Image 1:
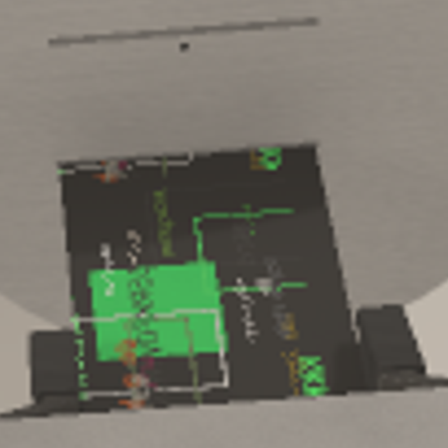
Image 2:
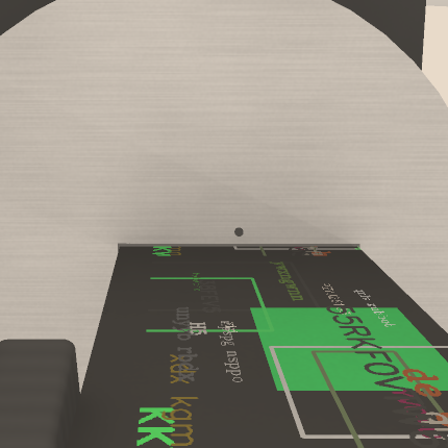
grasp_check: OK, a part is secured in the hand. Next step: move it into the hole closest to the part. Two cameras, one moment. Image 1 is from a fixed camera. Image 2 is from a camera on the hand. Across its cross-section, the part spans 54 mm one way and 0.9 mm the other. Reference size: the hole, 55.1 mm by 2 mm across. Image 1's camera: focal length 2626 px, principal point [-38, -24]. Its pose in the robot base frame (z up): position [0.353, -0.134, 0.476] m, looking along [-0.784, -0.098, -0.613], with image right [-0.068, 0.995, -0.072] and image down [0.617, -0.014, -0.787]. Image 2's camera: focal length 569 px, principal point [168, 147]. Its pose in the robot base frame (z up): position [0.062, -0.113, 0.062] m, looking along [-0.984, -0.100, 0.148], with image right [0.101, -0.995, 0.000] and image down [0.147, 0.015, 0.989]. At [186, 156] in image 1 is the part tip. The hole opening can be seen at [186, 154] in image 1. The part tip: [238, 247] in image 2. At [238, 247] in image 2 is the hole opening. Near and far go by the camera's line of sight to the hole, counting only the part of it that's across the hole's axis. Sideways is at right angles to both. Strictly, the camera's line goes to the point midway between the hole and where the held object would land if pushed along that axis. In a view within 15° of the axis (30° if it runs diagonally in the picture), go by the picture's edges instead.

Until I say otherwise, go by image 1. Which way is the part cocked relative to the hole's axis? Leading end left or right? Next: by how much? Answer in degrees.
0 degrees

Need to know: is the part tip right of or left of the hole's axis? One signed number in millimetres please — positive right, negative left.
0.0

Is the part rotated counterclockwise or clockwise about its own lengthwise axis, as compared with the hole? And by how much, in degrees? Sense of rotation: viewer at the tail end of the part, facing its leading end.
0 degrees

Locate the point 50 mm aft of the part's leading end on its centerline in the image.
[212, 325]

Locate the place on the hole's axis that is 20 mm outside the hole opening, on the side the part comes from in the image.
[197, 219]

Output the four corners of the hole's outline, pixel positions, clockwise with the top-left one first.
[57, 161], [315, 141], [315, 148], [58, 168]

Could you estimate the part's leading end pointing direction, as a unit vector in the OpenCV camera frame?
[-0.03, -0.61, 0.79]

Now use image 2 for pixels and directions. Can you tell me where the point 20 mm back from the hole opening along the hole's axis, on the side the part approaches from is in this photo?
[250, 281]

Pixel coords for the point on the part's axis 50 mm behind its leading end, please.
[282, 362]

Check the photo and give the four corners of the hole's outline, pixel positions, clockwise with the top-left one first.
[119, 243], [358, 243], [357, 252], [119, 251]

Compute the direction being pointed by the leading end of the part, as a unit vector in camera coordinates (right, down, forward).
[0.00, -0.15, 0.99]

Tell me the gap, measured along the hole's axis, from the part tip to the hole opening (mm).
0.3 mm

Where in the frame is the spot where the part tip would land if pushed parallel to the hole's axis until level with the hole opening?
[238, 247]

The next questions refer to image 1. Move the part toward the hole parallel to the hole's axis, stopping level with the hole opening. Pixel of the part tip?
[186, 155]
